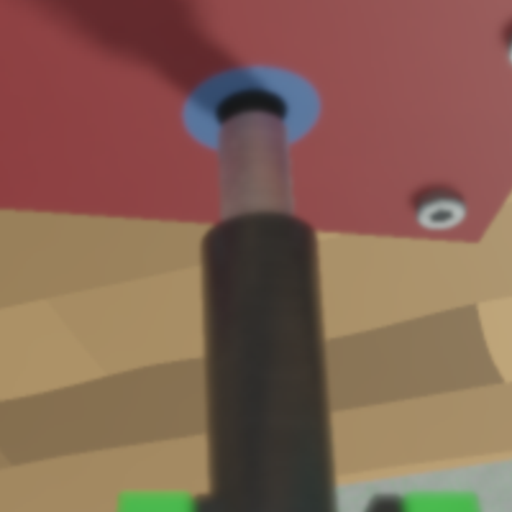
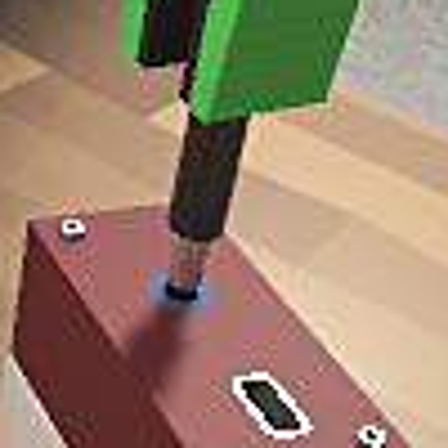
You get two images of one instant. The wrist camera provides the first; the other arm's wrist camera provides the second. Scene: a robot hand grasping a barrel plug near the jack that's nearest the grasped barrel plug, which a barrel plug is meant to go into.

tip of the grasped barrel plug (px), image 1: [252, 126]
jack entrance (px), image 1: [251, 111]
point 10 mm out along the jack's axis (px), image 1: [257, 218]
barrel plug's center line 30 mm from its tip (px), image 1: [271, 474]
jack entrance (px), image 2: [181, 291]
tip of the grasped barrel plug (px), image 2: [183, 283]
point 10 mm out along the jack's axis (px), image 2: [192, 238]
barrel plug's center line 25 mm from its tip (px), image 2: [213, 145]
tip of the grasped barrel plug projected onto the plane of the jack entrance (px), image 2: [181, 291]
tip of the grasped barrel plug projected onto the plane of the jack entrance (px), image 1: [251, 111]

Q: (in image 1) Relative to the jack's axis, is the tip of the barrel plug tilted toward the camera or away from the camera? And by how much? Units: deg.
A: 0°

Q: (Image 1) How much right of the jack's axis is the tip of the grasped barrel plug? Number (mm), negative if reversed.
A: 0
